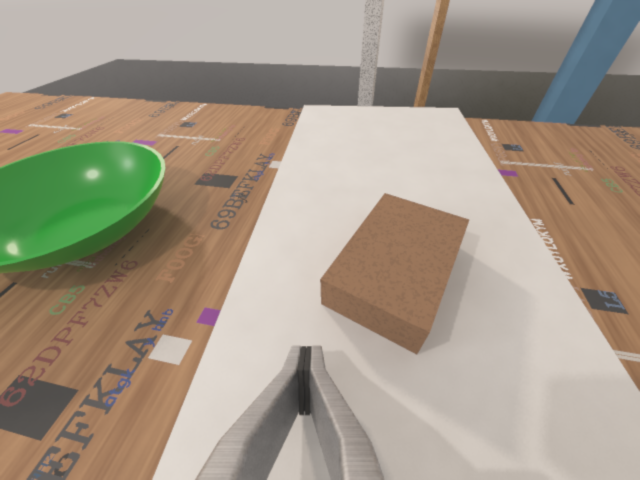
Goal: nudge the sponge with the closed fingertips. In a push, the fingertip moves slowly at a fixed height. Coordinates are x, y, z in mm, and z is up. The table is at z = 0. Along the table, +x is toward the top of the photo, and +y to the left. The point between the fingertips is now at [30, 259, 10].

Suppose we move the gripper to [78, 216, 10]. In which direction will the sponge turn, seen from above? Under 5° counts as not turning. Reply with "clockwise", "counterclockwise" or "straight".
straight

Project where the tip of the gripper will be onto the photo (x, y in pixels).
[375, 287]

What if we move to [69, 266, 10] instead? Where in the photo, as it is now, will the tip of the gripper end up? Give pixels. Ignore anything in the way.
[297, 300]

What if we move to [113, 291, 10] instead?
[266, 248]

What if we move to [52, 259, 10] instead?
[308, 325]

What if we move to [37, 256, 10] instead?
[312, 351]
